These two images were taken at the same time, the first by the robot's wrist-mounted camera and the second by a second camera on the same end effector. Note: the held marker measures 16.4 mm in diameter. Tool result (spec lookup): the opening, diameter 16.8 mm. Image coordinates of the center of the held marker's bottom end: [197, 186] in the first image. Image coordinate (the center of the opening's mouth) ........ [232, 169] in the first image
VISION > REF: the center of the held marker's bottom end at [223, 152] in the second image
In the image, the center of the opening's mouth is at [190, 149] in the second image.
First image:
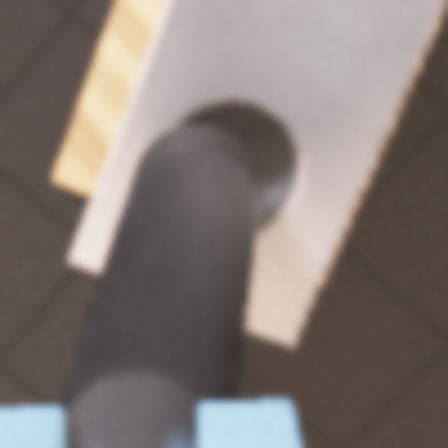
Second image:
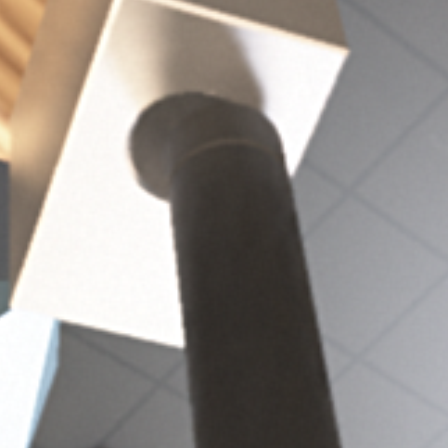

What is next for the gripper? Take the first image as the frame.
Move the held marker 4 mm right and 2 mm closer to the camera. Then push it straight in.
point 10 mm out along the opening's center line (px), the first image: [228, 193]
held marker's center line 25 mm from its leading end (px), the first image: [182, 253]
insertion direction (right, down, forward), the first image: [0.10, -0.46, 0.88]
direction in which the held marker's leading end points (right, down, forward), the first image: [0.10, -0.46, 0.88]
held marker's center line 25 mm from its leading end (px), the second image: [240, 264]
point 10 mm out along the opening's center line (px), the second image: [196, 191]
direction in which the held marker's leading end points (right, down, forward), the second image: [-0.09, -0.73, 0.68]
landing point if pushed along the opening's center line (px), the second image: [221, 138]
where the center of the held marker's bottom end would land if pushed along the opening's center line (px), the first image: [199, 179]
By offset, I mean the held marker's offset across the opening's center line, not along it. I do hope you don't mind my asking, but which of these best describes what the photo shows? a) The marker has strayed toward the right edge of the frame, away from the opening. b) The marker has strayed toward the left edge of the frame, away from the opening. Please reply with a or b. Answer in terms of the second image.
a
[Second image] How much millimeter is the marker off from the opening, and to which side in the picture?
4 mm to the right
